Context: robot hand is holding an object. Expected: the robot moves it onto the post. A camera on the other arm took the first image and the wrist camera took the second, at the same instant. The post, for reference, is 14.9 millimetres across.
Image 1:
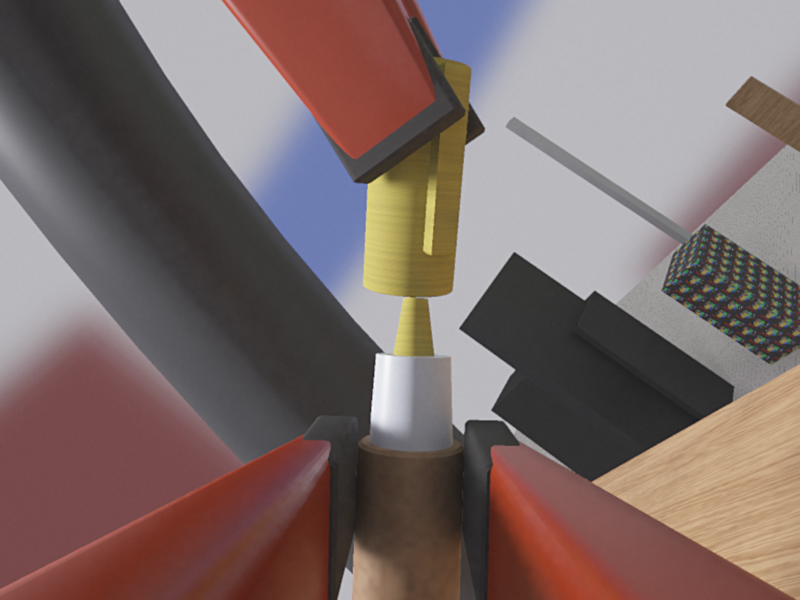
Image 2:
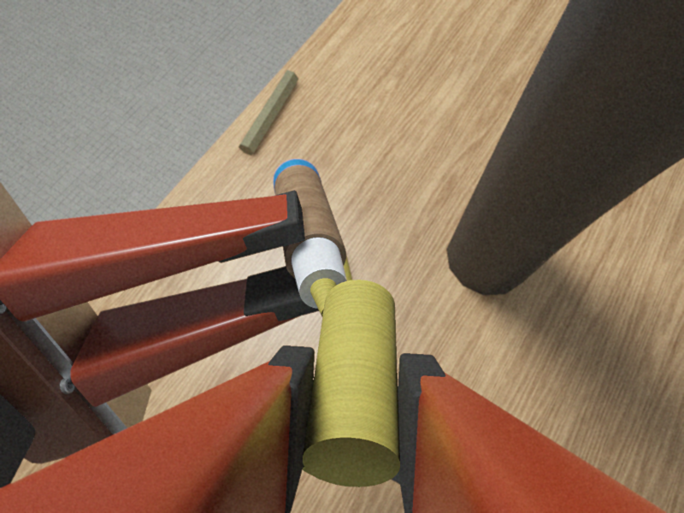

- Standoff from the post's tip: 2.4 mm
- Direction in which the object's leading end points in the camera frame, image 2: [0.07, -0.62, 0.78]
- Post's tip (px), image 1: (415, 298)

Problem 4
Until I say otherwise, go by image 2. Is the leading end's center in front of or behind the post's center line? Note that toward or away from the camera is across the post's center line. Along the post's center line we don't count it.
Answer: In front

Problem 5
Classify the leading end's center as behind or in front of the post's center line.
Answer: In front
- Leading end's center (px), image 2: (359, 305)

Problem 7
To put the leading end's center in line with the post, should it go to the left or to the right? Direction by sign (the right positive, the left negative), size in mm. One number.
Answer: -7.8
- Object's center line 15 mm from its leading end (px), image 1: (413, 210)
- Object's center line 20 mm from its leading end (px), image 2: (356, 371)
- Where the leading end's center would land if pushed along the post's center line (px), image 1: (407, 300)
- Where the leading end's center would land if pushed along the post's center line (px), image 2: (357, 299)
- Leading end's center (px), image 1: (408, 288)
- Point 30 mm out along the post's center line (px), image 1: (421, 135)

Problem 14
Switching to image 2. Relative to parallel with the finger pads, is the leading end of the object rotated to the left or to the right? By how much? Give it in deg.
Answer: 0°
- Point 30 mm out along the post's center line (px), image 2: (353, 408)
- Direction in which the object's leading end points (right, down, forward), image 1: [-0.06, 0.97, 0.22]

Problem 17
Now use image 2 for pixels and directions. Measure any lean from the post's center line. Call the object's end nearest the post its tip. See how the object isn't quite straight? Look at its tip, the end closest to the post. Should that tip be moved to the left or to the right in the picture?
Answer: Left

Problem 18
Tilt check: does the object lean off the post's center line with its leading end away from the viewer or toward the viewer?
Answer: Toward
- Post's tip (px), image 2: (329, 313)
